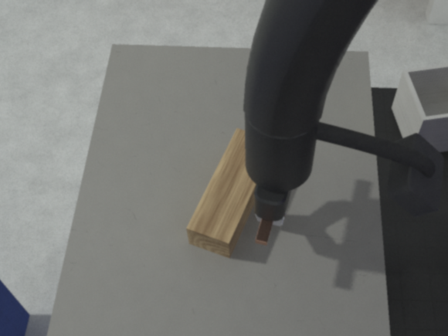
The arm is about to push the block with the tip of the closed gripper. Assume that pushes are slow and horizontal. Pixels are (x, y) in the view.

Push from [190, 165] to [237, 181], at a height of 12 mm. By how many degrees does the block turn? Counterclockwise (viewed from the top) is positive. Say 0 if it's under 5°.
-13
